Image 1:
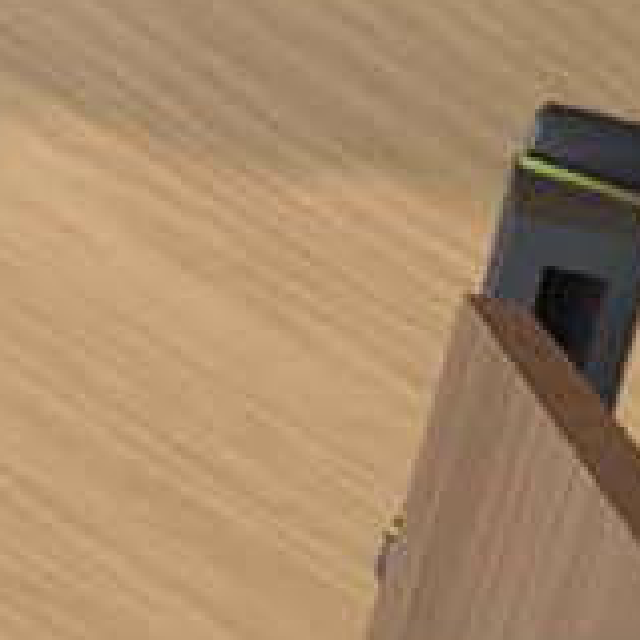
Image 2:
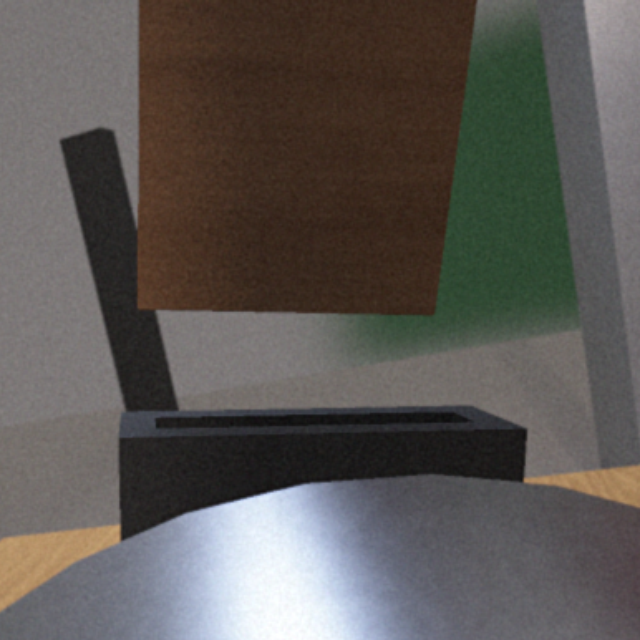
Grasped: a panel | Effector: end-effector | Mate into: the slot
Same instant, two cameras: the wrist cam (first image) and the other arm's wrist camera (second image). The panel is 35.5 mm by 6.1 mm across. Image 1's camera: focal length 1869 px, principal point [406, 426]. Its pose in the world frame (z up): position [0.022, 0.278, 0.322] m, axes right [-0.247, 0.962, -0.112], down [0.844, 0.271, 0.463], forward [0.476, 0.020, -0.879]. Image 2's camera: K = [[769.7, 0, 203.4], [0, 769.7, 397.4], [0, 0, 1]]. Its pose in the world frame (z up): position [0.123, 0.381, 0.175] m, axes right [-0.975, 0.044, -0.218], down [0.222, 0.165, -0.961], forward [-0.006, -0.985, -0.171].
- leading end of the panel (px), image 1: [443, 475]
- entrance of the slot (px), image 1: [531, 441]
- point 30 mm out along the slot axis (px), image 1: [534, 539]
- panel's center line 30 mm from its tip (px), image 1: [497, 594]
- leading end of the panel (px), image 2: [284, 307]
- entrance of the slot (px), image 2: [312, 419]
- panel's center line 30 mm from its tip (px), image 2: [302, 37]
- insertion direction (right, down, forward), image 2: [0.00, 0.99, 0.17]
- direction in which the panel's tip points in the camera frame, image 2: [-0.03, 0.94, 0.34]
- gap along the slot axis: 1.25 cm
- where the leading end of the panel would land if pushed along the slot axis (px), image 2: [282, 407]
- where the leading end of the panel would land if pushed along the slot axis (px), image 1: [448, 439]
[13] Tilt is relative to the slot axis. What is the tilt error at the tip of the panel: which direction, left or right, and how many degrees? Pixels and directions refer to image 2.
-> Left, 3°
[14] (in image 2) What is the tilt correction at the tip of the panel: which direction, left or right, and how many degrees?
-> Right, 3°
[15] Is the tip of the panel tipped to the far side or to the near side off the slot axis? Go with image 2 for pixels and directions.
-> far side
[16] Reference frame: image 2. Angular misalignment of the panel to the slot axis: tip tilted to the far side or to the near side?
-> far side
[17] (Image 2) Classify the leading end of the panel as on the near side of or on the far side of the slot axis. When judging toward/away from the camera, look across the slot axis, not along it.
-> far side
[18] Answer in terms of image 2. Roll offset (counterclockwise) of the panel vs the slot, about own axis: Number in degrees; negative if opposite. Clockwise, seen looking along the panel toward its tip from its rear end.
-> -2
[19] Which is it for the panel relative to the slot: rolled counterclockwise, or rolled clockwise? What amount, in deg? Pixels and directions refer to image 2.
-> clockwise, 2 degrees
